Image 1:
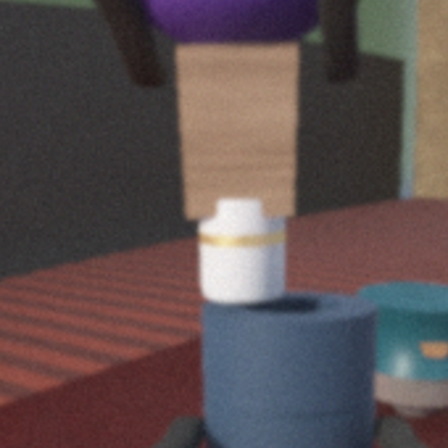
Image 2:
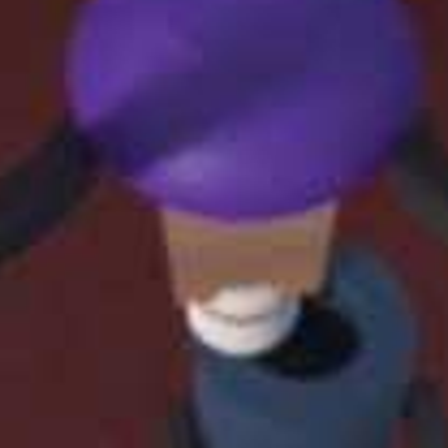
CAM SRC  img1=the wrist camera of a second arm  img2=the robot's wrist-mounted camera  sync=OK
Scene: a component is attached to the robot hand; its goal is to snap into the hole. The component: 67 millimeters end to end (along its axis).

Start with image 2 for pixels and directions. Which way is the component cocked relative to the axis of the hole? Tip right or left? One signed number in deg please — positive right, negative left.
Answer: 0

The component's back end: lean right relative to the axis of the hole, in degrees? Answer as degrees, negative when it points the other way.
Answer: 0

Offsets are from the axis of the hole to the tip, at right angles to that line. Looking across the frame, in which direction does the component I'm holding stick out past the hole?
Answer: To the left.

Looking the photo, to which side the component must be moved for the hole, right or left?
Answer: Right

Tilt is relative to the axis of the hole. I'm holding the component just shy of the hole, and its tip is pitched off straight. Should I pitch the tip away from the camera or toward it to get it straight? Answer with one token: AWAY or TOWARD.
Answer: TOWARD

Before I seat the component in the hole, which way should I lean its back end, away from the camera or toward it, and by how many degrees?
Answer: Away from the camera, by 4 degrees.

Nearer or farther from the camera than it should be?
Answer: farther
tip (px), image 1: (243, 292)
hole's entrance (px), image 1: (289, 304)
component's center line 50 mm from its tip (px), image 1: (239, 26)
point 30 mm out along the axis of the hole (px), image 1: (289, 142)
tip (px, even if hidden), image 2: (242, 307)
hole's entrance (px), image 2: (304, 325)
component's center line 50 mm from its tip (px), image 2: (243, 100)
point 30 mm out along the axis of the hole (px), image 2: (313, 202)
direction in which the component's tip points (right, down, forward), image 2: [0.00, 0.62, 0.79]
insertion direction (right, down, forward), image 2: [0.00, 0.68, 0.74]
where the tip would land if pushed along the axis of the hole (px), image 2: (242, 313)
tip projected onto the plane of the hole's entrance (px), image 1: (244, 301)
